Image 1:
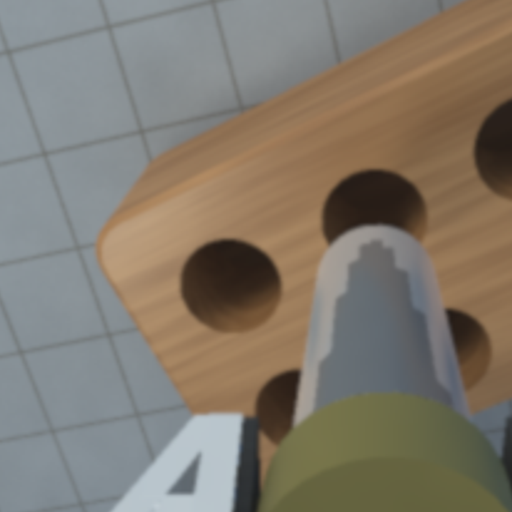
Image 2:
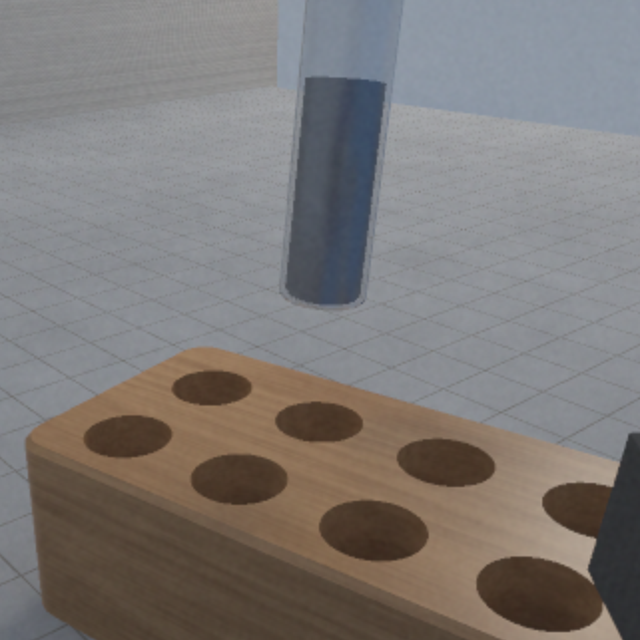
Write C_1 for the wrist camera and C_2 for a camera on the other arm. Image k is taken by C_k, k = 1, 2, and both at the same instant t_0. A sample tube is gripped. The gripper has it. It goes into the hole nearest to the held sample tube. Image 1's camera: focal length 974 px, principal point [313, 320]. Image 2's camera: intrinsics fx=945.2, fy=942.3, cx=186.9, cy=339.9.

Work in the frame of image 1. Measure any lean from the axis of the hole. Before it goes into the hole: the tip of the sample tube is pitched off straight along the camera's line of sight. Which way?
Away from the lens
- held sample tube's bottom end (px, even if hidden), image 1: [375, 281]
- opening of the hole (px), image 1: [374, 220]
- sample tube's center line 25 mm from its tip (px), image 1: [378, 335]
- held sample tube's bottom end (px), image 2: [321, 298]
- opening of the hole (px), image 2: [318, 421]
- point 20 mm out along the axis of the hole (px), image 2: [321, 340]
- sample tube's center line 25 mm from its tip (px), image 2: [334, 183]
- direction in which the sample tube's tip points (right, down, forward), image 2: [-0.05, 0.94, 0.35]
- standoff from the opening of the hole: 30 mm
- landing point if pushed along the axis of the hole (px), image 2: [318, 421]
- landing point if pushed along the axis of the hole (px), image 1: [373, 220]
